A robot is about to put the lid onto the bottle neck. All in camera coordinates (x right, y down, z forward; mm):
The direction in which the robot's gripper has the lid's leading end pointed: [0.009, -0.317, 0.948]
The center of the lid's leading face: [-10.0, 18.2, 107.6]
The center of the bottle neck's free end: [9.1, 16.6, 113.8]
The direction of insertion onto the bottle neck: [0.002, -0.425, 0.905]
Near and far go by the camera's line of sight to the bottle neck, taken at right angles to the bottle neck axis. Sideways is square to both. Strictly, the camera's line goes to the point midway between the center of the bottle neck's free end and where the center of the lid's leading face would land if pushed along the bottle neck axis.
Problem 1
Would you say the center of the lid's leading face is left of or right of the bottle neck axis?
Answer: left

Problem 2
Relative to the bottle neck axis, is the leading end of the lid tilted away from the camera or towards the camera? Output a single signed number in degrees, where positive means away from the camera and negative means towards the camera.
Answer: 7

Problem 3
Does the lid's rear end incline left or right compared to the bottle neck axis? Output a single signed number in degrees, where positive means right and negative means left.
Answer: 0

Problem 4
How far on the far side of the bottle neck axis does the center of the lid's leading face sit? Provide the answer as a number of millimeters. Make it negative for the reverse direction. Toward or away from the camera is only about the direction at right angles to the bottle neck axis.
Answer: -1.0
